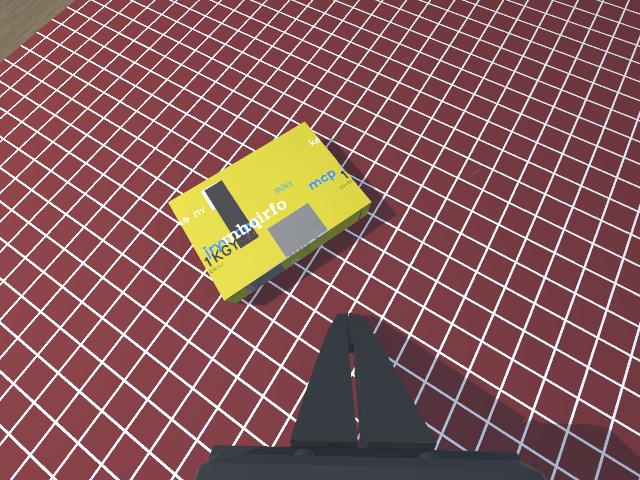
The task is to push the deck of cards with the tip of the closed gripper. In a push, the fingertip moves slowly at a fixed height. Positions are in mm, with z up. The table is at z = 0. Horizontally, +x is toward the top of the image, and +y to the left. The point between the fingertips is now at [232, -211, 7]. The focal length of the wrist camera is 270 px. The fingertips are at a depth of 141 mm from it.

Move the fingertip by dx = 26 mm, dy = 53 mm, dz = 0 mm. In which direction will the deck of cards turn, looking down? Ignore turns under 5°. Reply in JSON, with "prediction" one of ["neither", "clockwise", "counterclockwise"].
{"prediction": "clockwise"}

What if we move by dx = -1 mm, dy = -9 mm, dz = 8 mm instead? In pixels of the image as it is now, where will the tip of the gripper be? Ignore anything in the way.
[368, 317]
